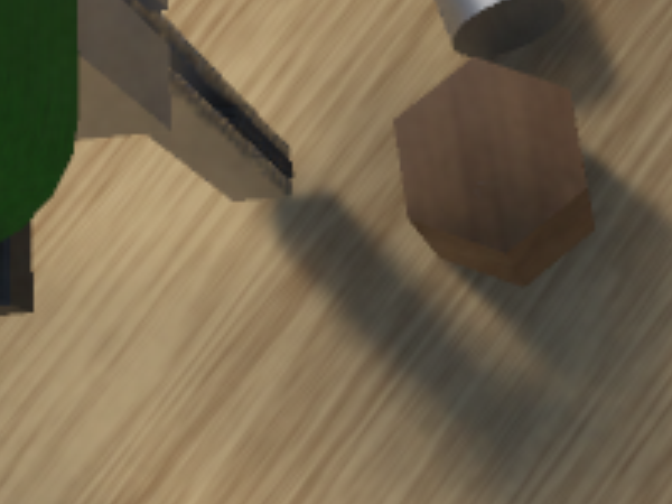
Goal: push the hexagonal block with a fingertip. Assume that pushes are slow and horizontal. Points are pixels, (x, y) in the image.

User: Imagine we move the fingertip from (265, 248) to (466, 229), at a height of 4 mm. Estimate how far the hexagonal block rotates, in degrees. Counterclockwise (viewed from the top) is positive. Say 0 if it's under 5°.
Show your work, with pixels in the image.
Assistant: In the image, it goes mostly right.
The center of mass is at (500, 178). Projected to the push's height, it's at (507, 194).
The push's line passes below the center of mass.
Pushing right, below the center of mass, turns it counterclockwise.
Answer: 8
